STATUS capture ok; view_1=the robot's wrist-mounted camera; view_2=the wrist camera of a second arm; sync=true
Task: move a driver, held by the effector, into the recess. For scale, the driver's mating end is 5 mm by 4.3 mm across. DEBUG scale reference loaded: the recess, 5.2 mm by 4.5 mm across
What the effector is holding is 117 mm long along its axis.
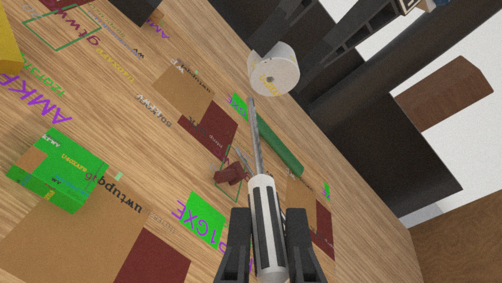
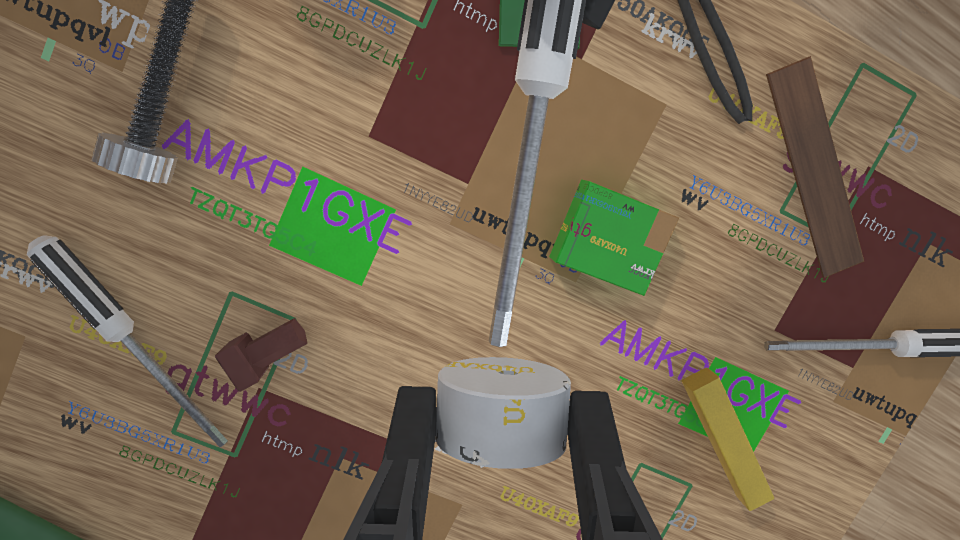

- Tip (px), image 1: (249, 99)
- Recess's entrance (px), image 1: (269, 80)
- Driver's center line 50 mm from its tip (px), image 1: (257, 156)
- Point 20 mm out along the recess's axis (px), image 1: (274, 103)
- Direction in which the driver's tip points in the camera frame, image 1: [-0.09, -0.71, 0.70]
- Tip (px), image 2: (497, 344)
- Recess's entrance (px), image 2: (508, 371)
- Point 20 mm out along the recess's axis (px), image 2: (513, 288)
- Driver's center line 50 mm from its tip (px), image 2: (528, 156)
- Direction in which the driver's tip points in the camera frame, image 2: [-0.15, 0.96, 0.22]
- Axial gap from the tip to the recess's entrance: 2 mm
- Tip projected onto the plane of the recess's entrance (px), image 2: (496, 351)
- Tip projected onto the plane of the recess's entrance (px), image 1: (249, 97)

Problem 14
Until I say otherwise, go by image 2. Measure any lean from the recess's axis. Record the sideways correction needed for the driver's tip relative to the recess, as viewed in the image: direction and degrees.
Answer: Right, 6.4°

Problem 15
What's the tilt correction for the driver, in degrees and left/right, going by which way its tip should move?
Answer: 6.4° right

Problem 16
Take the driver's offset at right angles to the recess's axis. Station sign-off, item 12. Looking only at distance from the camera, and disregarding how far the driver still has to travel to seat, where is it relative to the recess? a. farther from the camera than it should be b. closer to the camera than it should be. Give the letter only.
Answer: a

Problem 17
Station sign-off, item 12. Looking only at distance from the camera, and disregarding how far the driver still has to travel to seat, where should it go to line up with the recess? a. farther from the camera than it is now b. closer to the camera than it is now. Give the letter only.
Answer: b

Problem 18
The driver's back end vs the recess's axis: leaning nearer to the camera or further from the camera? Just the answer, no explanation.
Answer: Nearer

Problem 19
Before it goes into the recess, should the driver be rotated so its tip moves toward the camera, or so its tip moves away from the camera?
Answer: It should be rotated so its tip moves toward the camera.

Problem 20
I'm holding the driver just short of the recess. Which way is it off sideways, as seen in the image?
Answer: Left.

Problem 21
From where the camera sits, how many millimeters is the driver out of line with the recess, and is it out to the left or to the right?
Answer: 3 mm, to the left

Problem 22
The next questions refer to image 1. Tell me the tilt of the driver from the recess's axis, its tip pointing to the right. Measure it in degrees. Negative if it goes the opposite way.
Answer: -0.9

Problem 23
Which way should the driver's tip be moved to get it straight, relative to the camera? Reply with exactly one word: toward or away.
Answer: toward

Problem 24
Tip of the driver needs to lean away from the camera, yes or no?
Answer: No
